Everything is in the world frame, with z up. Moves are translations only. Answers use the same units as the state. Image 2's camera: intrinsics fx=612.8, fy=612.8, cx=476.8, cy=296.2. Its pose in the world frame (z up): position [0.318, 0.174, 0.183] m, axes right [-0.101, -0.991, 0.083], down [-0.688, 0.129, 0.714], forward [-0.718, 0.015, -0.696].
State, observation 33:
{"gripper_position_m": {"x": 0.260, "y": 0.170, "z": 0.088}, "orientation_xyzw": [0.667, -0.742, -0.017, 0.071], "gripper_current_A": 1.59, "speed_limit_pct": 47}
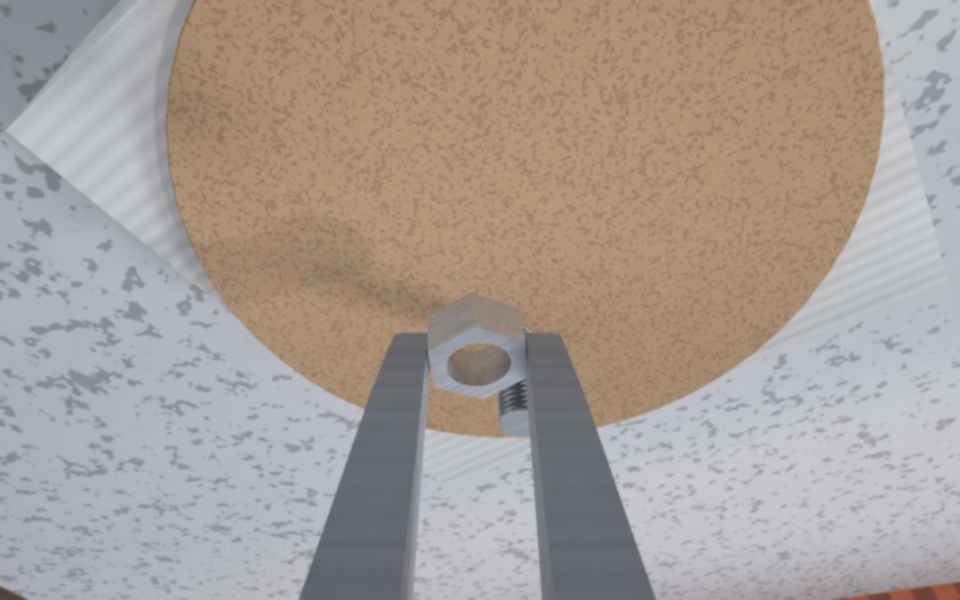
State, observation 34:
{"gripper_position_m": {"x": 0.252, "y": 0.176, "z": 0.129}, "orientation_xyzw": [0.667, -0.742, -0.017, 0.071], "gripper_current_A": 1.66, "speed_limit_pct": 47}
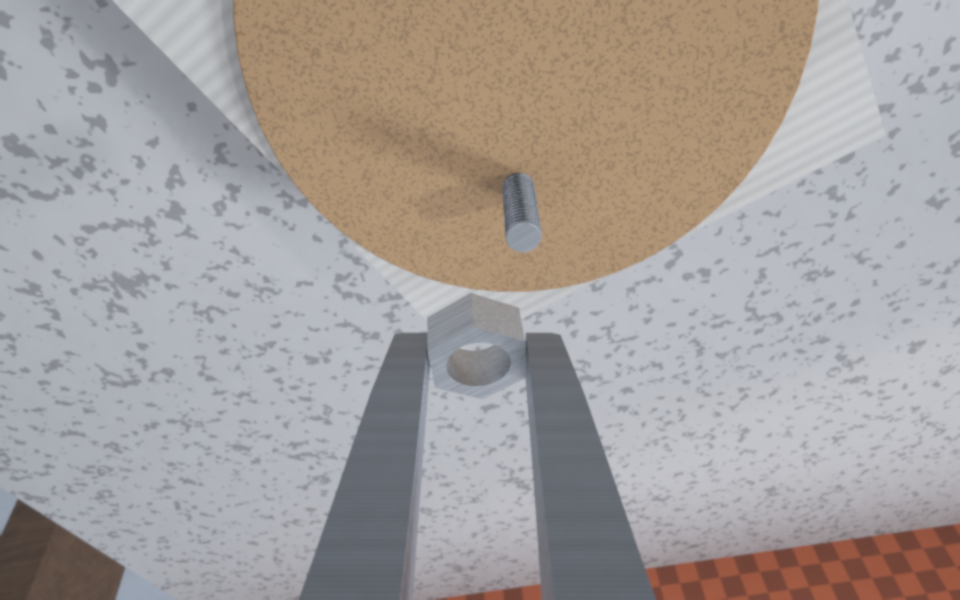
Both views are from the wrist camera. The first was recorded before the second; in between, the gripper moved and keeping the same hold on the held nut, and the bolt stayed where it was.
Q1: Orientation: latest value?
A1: [0.667, -0.742, -0.017, 0.071]
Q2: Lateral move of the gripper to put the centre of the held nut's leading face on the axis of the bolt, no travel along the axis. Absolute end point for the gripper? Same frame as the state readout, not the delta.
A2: {"x": 0.237, "y": 0.167, "z": 0.132}
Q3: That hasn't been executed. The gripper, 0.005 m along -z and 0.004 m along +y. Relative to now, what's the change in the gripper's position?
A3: {"x": 0.000, "y": 0.004, "z": -0.005}
